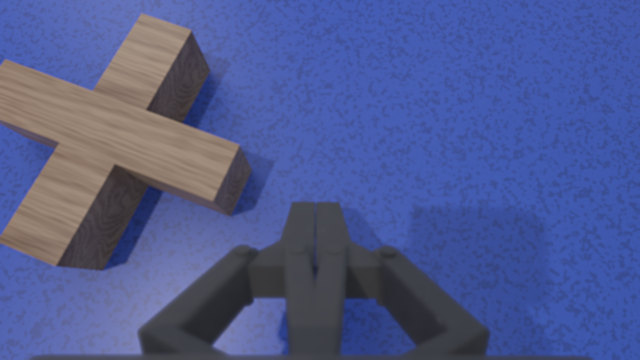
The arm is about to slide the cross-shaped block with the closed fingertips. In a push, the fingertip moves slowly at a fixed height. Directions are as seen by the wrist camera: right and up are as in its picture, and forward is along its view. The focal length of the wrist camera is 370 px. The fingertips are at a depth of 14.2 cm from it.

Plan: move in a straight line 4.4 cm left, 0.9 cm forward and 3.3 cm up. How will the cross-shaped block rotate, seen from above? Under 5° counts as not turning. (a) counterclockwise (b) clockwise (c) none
a
